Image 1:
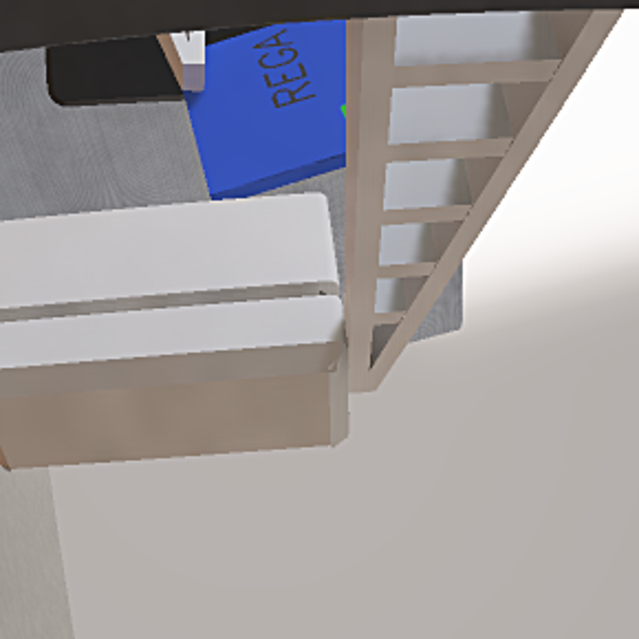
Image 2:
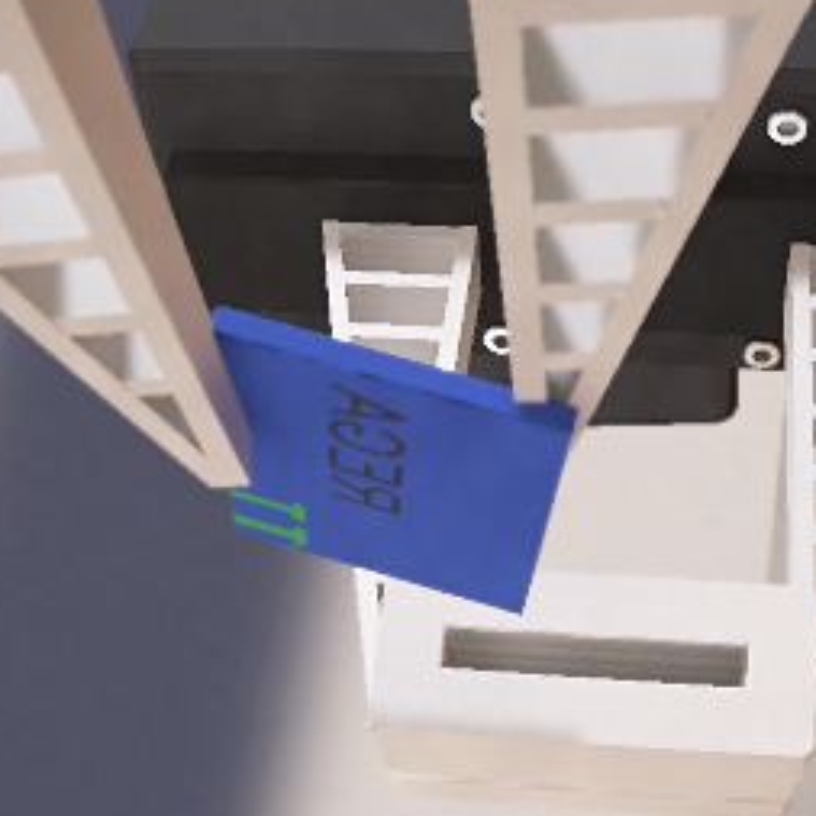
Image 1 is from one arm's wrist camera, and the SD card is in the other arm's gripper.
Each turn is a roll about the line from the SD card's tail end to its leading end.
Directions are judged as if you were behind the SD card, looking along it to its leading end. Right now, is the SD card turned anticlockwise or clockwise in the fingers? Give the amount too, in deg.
clockwise, 17.6 degrees
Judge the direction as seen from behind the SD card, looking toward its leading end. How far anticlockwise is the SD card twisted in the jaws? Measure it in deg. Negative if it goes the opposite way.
-17.6
